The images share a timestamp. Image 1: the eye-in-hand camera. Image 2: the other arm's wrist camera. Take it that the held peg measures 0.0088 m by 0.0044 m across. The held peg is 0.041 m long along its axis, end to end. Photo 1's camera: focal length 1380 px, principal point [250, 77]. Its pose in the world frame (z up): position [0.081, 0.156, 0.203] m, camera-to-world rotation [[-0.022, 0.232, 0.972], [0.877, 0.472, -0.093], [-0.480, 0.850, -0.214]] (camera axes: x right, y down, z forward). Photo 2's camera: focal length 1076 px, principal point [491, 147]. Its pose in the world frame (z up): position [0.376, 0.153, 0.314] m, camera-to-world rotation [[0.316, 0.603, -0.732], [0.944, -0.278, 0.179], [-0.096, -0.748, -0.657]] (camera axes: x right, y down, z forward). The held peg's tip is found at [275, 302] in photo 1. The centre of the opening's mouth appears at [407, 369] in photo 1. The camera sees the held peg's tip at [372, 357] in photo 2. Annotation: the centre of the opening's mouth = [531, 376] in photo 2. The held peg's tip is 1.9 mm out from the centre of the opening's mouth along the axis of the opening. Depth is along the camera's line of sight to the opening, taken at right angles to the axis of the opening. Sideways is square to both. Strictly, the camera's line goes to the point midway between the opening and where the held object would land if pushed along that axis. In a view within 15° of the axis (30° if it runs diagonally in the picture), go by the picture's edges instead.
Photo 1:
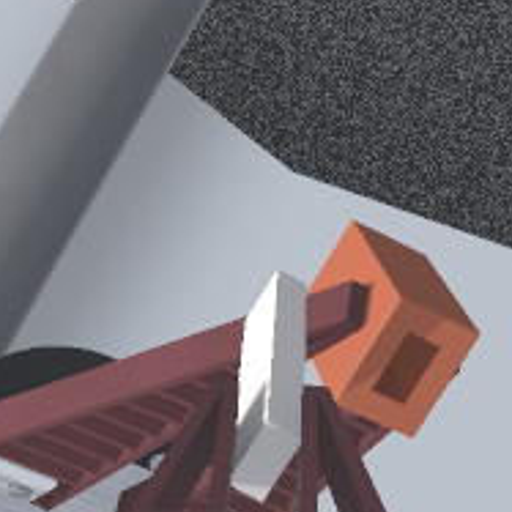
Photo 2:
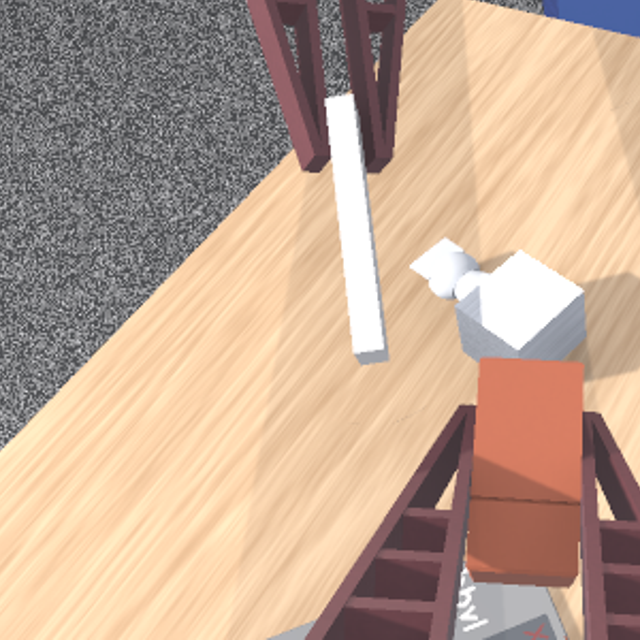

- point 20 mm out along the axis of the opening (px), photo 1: [450, 446]
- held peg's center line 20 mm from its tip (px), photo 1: [271, 369]
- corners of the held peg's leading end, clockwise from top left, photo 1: [277, 268], [306, 284], [273, 335], [245, 320]
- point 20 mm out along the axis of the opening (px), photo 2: [537, 247]
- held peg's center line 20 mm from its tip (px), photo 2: [357, 230]
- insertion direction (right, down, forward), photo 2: [-0.06, 0.89, -0.44]
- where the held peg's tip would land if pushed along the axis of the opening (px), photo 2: [370, 369]
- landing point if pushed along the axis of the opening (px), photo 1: [273, 295]
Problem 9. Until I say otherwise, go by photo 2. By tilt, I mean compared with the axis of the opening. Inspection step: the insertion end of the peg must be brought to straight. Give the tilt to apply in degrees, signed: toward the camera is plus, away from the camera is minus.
3°
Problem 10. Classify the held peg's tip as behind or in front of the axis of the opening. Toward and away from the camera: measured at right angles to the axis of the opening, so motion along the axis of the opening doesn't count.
behind
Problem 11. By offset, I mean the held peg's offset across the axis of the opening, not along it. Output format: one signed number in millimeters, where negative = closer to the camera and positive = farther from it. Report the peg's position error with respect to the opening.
3.4
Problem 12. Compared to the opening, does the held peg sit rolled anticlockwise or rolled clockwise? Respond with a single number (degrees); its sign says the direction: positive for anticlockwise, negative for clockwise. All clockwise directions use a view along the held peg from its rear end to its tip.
1
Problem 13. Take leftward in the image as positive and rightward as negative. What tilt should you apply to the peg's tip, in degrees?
13°
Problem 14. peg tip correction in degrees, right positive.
-13
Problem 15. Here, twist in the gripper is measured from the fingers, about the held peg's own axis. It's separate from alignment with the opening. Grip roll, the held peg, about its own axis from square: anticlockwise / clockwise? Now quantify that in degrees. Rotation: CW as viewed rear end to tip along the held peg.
26 degrees clockwise
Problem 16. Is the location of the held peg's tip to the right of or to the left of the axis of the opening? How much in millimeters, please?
23.5 mm left
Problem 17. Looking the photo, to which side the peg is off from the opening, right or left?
Left
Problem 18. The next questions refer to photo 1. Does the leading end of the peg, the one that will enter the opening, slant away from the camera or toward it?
away
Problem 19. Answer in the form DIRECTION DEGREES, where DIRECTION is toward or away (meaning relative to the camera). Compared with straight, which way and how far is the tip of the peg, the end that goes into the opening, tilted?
away 8
